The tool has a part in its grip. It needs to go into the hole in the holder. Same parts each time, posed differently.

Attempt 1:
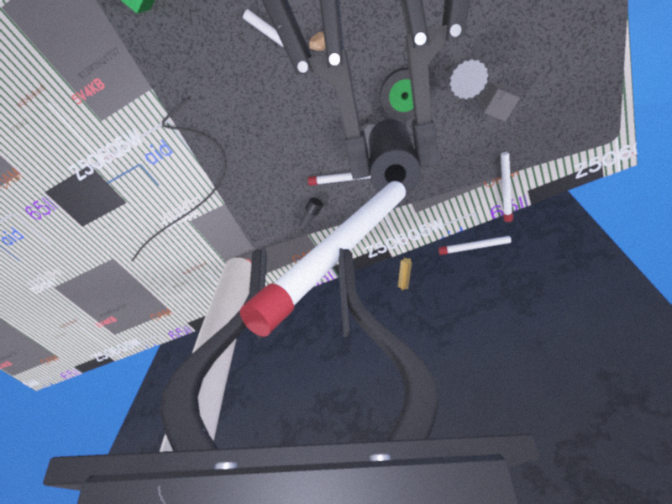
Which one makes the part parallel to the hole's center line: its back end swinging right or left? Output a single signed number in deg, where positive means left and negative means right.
-28
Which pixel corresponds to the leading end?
(396, 190)
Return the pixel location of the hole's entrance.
(395, 174)
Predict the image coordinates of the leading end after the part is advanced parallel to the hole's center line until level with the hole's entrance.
(394, 178)

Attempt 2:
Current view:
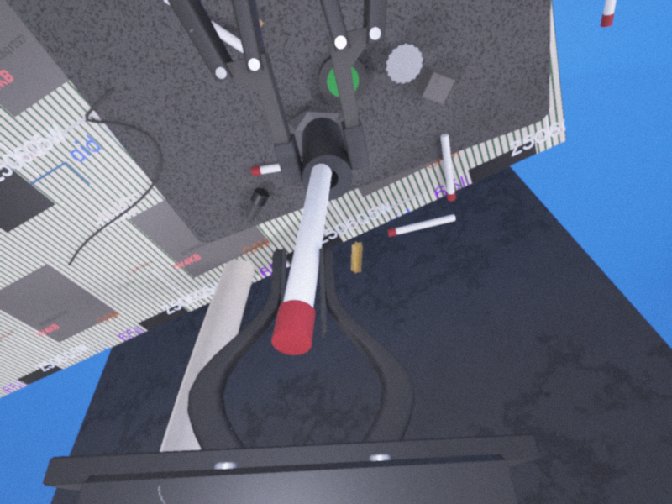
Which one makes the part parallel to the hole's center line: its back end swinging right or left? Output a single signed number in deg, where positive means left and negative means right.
-8
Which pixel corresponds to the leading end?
(321, 171)
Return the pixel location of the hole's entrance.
(327, 179)
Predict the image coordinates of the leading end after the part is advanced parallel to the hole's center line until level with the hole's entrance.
(321, 170)

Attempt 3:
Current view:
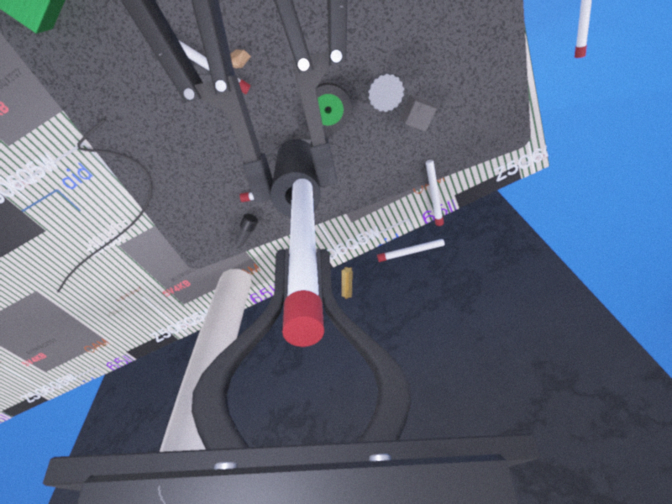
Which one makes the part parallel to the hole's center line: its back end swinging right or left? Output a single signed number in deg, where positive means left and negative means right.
0
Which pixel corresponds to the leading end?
(302, 187)
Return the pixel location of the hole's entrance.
(295, 196)
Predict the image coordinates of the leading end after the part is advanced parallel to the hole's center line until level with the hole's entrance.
(302, 186)

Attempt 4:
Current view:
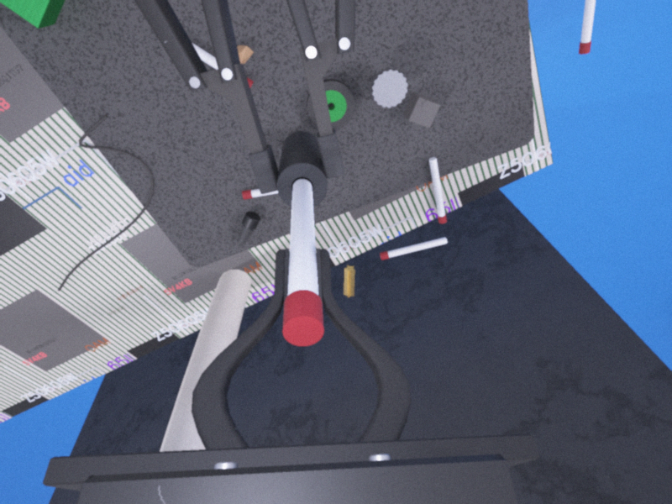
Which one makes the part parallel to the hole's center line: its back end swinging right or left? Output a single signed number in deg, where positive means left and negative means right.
0
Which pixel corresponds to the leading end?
(302, 187)
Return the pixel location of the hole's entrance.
(302, 187)
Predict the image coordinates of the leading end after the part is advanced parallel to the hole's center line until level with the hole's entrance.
(302, 187)

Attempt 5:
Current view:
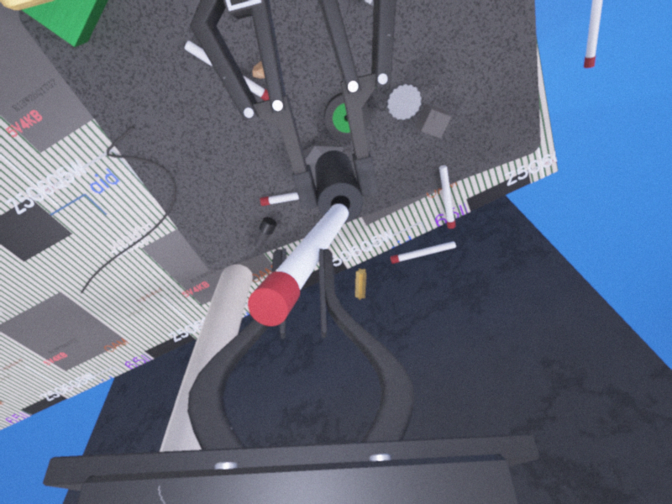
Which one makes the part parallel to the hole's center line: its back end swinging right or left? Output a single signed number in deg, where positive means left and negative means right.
-13
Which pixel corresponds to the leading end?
(339, 212)
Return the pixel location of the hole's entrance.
(340, 204)
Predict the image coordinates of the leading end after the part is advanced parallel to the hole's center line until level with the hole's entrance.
(336, 198)

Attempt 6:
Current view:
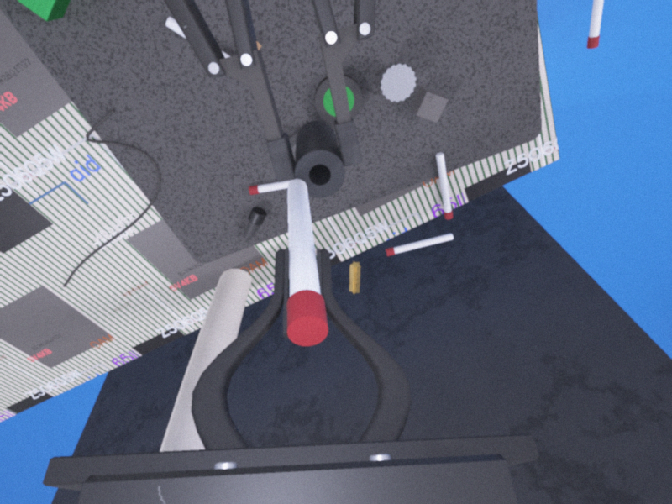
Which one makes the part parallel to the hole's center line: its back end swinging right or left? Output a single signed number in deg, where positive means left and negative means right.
2
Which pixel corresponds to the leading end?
(297, 187)
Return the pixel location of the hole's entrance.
(319, 175)
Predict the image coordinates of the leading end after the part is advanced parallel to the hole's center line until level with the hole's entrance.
(297, 185)

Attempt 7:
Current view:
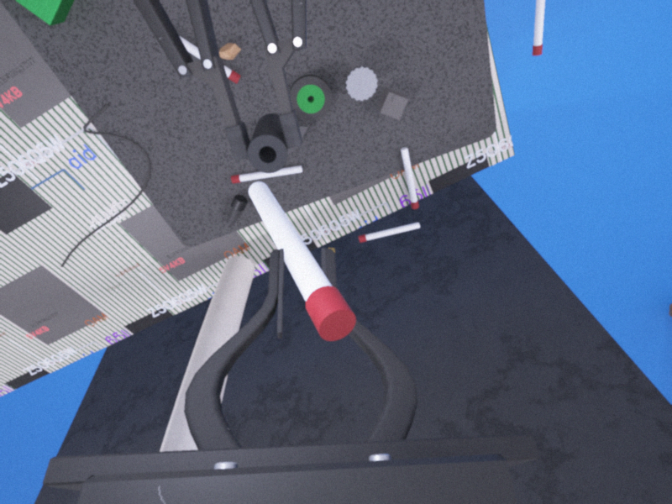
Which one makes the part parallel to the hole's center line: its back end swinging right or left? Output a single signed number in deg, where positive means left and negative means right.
17
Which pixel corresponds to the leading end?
(258, 190)
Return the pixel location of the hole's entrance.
(267, 154)
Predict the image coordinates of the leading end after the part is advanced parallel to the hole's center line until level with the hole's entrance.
(267, 148)
